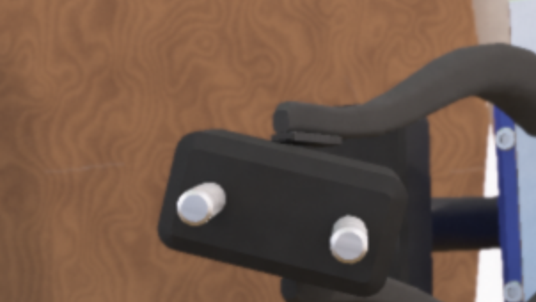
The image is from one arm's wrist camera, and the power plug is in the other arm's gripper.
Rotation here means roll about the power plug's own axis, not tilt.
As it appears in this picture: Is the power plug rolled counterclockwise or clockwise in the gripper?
clockwise
